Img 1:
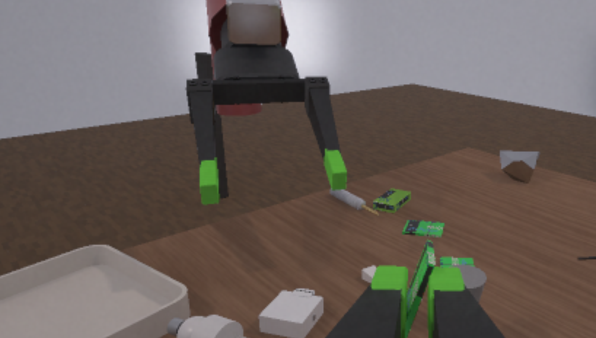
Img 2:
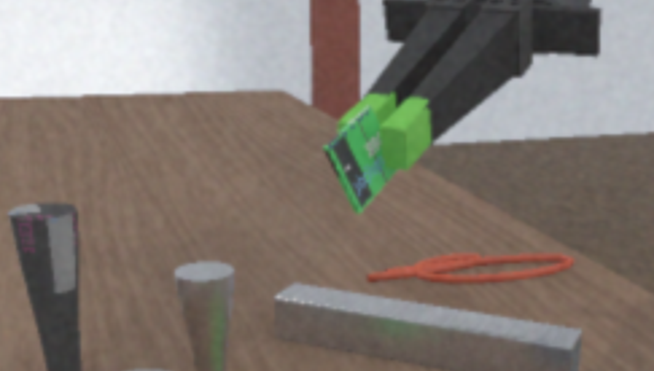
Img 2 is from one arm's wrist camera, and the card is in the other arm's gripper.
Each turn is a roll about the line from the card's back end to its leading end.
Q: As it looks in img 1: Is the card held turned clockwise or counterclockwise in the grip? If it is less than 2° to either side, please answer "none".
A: Clockwise

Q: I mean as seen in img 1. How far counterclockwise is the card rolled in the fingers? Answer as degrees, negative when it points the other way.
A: -19.8

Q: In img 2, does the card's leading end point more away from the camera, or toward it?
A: Toward
